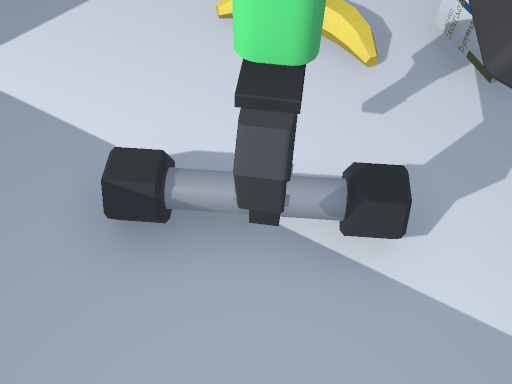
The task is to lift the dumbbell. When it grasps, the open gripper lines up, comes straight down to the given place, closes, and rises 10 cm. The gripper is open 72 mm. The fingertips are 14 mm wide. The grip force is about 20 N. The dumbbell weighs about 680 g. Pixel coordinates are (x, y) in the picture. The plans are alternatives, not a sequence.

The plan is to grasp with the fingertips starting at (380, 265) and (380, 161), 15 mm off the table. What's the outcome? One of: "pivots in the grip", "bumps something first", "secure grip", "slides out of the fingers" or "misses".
pivots in the grip

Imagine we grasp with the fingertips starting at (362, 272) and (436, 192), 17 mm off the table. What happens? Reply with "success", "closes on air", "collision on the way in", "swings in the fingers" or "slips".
slips

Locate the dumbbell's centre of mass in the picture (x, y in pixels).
(255, 193)

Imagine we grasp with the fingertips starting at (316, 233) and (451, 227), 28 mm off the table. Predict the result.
A finger catches its edge, and pushes it aside.

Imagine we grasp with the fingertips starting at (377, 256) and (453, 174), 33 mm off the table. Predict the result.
It slips out as the fingers close.

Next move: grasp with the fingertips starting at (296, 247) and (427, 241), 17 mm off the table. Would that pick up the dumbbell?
No
